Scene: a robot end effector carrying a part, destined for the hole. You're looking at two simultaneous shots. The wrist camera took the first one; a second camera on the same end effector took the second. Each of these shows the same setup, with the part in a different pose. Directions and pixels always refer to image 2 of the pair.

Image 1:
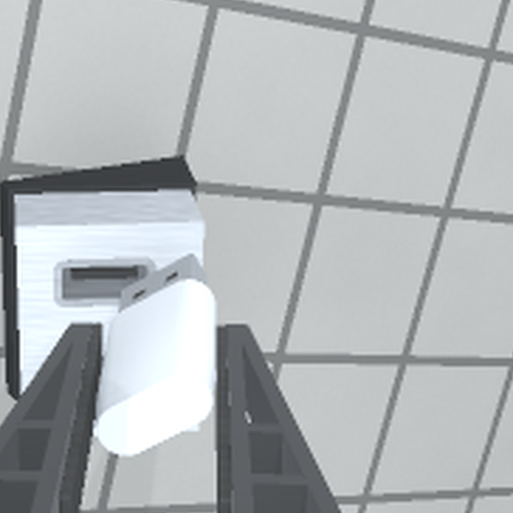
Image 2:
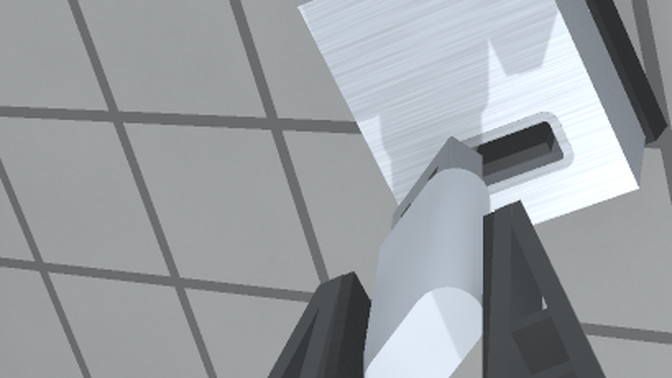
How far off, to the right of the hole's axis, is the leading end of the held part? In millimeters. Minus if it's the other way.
-6
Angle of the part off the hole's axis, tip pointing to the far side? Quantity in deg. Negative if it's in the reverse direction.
6
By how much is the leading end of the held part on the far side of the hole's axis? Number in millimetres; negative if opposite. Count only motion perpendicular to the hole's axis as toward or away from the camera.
6
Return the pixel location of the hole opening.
x=506, y=157
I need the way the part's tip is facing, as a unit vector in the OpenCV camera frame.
[0.02, -0.38, 0.93]

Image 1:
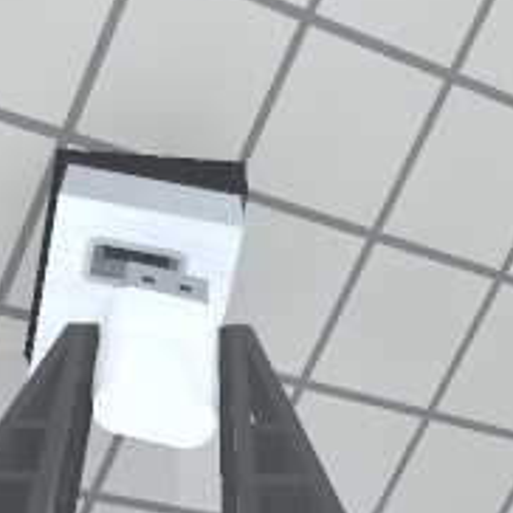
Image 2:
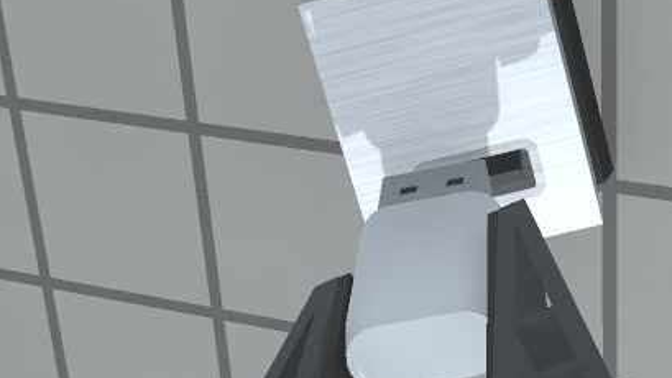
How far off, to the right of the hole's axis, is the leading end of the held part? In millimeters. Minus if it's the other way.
-5
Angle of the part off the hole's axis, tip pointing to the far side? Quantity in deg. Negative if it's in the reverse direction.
0
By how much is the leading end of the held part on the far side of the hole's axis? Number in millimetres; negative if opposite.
0
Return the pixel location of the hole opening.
x=479, y=179
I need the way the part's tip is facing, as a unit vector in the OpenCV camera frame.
[0.02, -0.38, 0.93]

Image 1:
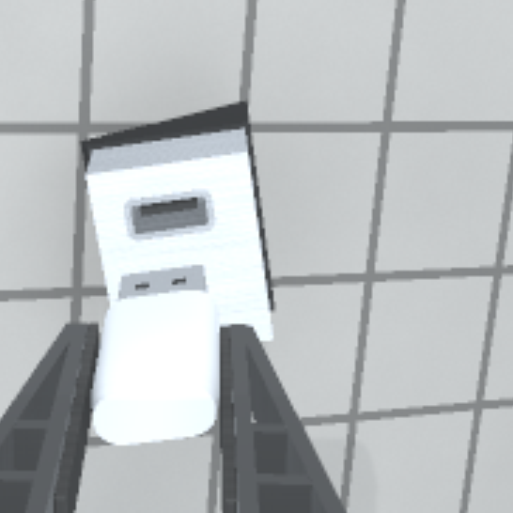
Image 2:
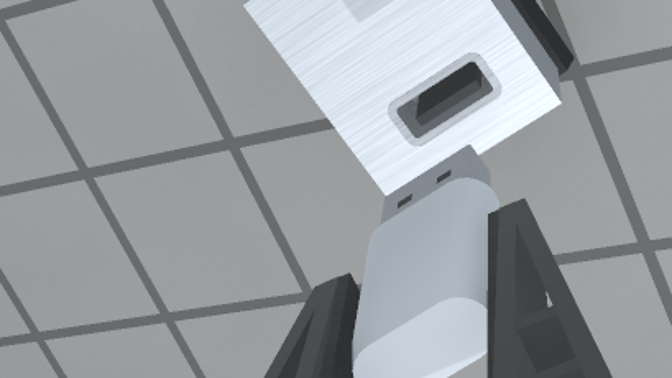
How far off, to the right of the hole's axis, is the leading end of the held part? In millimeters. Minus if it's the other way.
0
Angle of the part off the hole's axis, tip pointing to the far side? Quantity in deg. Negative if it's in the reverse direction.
0
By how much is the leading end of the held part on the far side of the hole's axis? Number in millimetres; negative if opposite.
0
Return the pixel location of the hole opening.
x=444, y=100
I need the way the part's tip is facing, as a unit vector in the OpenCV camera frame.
[0.02, -0.38, 0.93]

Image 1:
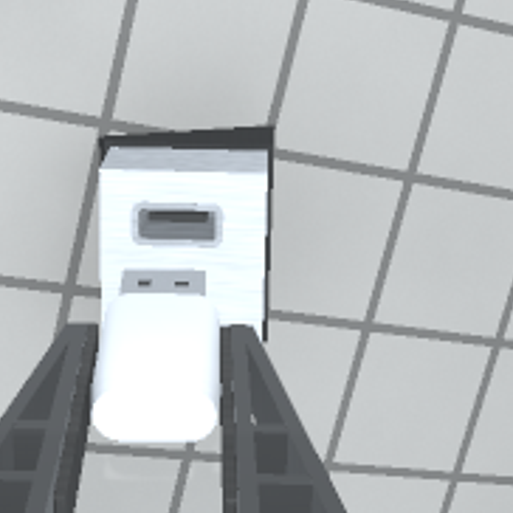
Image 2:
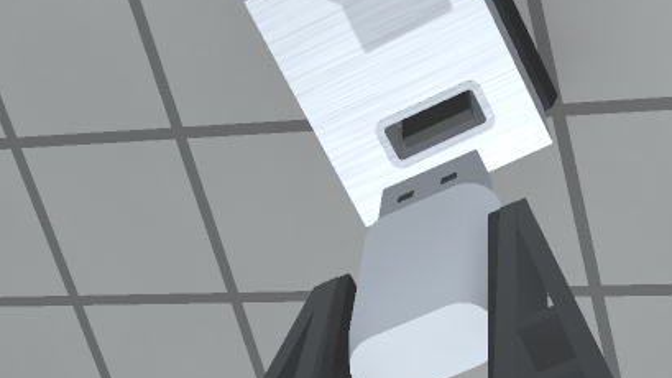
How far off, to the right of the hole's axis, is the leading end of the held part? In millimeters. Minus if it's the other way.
0
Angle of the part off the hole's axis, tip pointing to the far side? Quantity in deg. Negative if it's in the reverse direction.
1
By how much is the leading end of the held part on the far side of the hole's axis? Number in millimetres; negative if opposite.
-1
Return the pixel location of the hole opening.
x=435, y=124
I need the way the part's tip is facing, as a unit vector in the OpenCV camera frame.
[0.02, -0.38, 0.93]

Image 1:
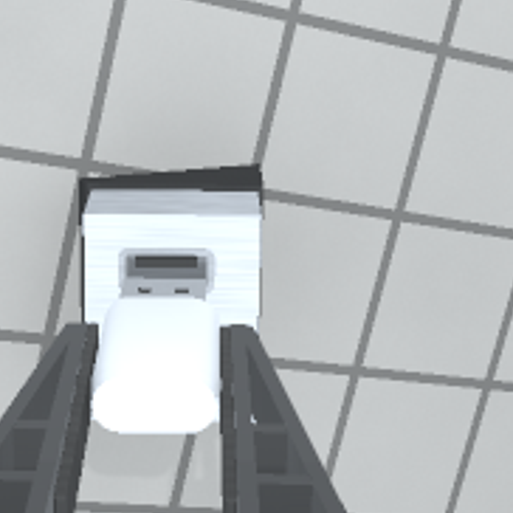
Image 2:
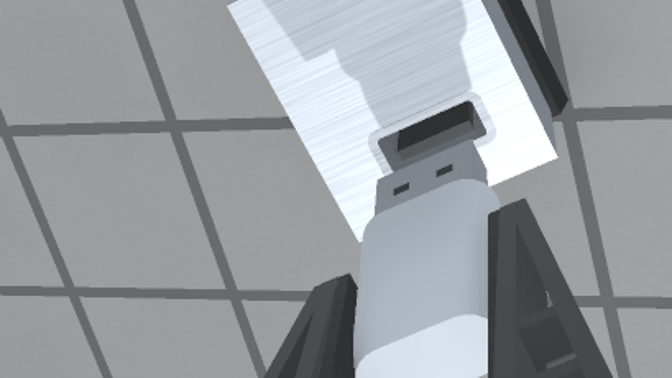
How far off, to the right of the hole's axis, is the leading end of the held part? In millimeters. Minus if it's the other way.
0
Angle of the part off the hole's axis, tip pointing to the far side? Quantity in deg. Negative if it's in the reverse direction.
0
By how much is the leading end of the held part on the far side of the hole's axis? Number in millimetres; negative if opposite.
0
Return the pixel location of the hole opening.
x=432, y=137
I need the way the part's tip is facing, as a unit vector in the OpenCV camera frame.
[-0.01, -0.43, 0.90]
